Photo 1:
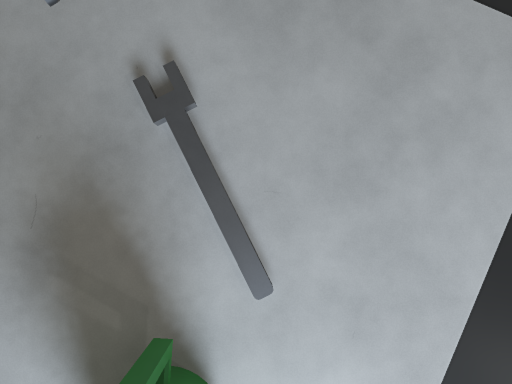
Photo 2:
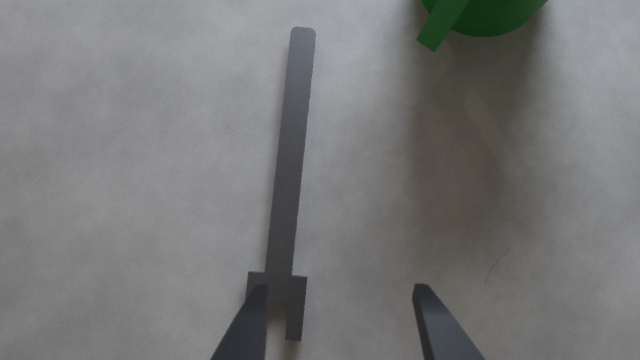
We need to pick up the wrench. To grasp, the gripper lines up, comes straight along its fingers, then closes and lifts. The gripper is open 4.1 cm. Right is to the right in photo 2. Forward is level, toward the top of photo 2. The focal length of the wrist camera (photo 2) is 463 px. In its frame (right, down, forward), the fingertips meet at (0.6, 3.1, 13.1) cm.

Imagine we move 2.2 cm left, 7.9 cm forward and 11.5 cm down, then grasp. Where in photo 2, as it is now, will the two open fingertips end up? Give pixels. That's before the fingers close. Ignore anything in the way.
(247, 121) and (322, 121)

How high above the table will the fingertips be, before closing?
0.9 cm

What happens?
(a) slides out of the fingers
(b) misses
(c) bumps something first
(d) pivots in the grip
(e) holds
e

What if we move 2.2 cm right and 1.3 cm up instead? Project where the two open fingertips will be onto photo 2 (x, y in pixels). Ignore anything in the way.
(349, 295) and (508, 295)
